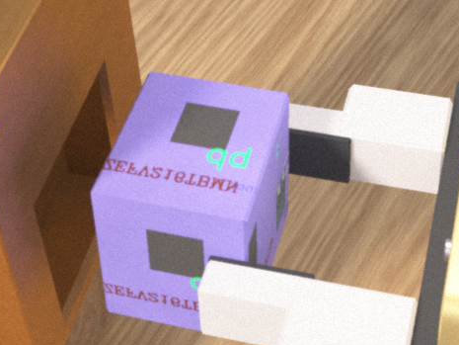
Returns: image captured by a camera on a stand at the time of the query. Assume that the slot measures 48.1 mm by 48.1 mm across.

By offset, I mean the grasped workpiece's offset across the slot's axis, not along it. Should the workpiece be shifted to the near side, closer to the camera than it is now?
No
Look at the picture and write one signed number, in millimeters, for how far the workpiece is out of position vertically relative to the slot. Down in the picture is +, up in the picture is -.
-3 mm
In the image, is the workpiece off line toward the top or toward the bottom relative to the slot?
Toward the top
